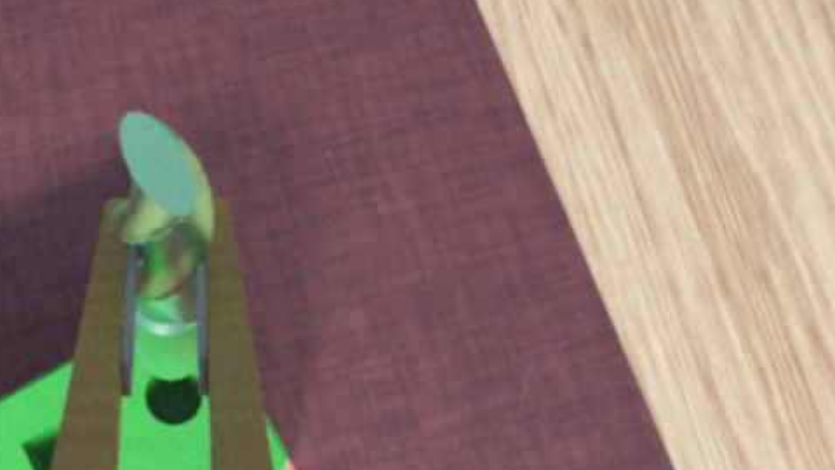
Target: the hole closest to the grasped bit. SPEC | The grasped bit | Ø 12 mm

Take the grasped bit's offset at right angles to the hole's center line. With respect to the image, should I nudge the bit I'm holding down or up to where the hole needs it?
down
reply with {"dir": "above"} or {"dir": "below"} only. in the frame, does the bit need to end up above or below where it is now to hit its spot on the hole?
{"dir": "below"}
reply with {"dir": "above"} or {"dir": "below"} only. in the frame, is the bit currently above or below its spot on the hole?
{"dir": "above"}
